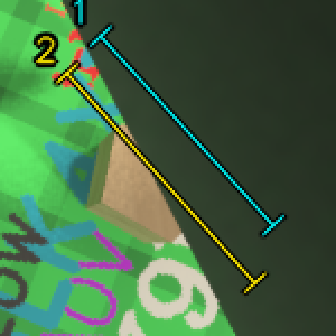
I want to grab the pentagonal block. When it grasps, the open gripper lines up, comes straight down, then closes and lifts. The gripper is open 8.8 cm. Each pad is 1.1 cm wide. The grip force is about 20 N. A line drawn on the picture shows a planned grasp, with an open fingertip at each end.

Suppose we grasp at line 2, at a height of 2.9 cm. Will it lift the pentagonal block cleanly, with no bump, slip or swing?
Yes.
